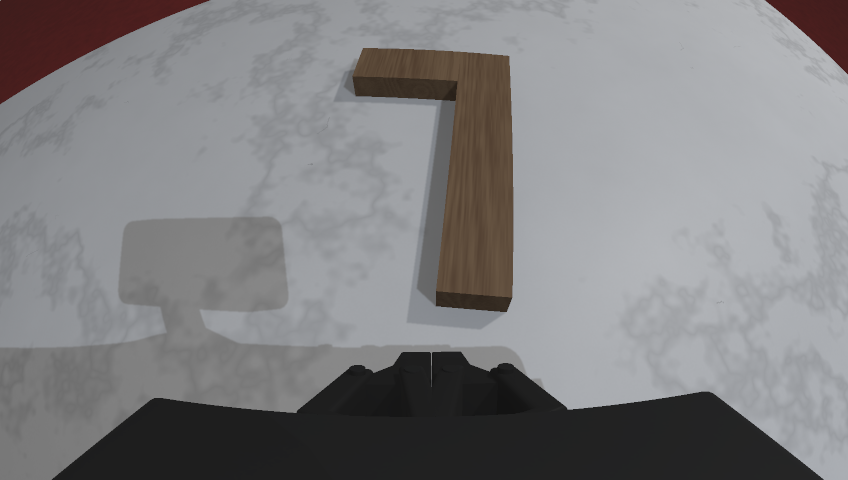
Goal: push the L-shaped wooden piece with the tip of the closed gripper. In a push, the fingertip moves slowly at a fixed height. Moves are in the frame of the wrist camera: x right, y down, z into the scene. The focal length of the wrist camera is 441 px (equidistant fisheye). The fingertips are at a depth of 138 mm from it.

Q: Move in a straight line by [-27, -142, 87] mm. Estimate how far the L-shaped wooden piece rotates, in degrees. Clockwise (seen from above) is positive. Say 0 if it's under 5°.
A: 40

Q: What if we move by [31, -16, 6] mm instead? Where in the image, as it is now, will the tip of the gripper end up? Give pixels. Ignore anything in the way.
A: [525, 322]

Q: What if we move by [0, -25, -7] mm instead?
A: [432, 302]
